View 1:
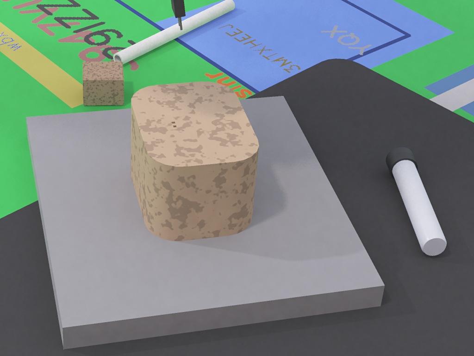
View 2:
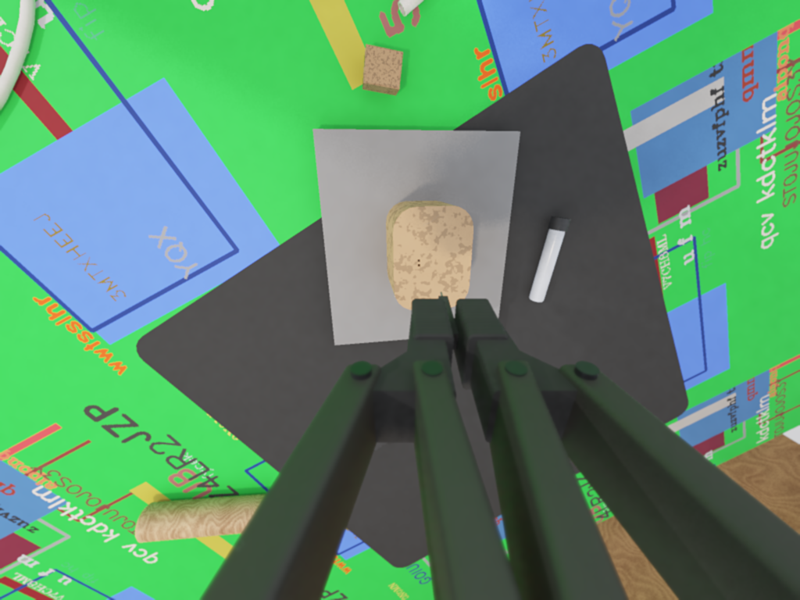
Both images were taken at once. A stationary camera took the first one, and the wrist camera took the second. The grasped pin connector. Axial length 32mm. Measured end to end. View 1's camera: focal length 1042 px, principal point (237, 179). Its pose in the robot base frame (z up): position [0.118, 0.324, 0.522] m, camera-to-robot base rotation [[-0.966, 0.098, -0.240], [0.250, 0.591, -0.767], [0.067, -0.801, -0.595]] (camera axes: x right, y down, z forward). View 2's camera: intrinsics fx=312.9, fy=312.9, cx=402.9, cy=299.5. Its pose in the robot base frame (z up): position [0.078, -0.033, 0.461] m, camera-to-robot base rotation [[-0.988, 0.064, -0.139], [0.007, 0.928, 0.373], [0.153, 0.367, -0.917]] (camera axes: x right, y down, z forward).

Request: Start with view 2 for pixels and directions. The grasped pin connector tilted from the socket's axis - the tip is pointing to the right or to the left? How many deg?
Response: Can't tell exactly from this view: probably between 2 degrees left and 30 degrees right. I'd look again from closer, or from another side.
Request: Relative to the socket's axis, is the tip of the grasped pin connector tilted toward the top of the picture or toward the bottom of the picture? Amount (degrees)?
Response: Can't tell exactly from this view: somewhere between 17 degrees up and 15 degrees down. I'd look again from closer, or from another side.
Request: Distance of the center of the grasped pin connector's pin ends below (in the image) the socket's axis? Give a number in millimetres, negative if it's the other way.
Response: +2.2
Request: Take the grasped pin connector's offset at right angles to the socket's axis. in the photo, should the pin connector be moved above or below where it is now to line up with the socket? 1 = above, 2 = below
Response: 1
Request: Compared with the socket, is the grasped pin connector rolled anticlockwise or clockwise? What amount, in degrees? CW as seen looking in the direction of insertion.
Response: Unclear from this view: probably between 13 degrees clockwise and 25 degrees anticlockwise. I'd look again from closer, or from another side.
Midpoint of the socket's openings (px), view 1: (174, 124)
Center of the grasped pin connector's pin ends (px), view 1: (180, 27)
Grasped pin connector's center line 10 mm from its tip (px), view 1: (177, 3)
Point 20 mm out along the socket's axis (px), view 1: (176, 77)
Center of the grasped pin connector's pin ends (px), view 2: (440, 295)
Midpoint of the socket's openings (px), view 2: (419, 262)
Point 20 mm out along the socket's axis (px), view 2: (427, 274)
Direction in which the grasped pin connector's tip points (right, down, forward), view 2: [0.00, -0.46, 0.89]
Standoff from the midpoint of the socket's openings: 41.6 mm
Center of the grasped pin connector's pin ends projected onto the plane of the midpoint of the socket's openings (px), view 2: (419, 267)
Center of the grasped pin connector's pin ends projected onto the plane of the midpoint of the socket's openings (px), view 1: (176, 127)
